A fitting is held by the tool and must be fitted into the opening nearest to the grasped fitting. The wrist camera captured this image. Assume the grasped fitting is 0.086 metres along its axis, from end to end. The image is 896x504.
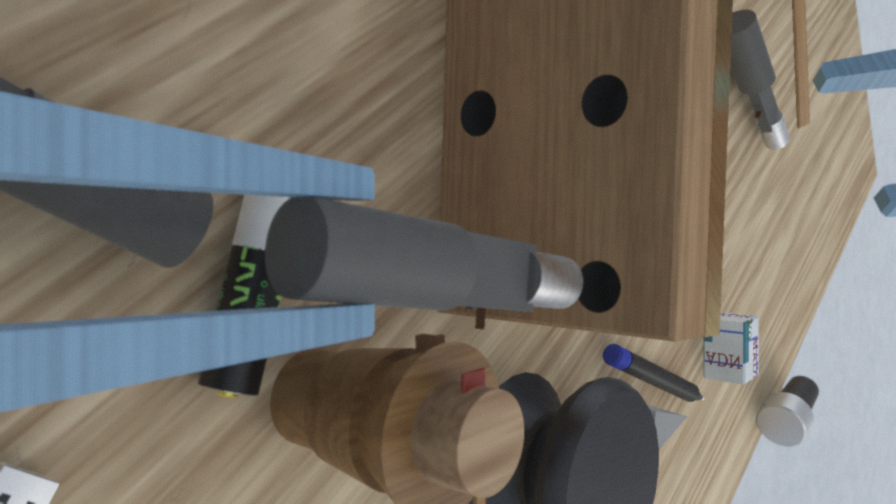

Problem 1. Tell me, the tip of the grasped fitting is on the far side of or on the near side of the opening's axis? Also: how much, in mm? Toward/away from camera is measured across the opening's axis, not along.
Far side, 4.8 mm
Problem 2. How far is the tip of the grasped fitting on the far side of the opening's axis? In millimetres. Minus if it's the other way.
4.8
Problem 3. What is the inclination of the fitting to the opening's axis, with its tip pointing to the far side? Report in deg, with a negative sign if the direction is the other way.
-1
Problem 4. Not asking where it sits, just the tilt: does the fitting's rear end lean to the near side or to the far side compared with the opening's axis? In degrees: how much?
Far side, 1 degree
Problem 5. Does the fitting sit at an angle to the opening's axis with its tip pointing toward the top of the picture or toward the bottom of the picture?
Down
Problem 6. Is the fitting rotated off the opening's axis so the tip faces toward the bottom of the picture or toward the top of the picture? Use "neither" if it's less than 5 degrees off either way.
Down
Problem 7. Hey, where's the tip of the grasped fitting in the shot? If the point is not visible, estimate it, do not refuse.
(561, 282)
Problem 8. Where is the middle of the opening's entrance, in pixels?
(597, 286)
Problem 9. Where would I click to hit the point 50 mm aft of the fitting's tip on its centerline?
(429, 264)
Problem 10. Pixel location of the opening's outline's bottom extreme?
(599, 312)
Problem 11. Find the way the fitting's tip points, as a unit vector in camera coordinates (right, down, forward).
[0.68, 0.11, 0.73]
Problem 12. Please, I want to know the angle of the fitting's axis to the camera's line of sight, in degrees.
35 degrees
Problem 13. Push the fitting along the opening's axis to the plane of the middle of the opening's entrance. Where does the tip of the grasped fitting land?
(581, 281)
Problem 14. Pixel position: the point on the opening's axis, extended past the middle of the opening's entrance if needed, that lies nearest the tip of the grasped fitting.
(578, 288)
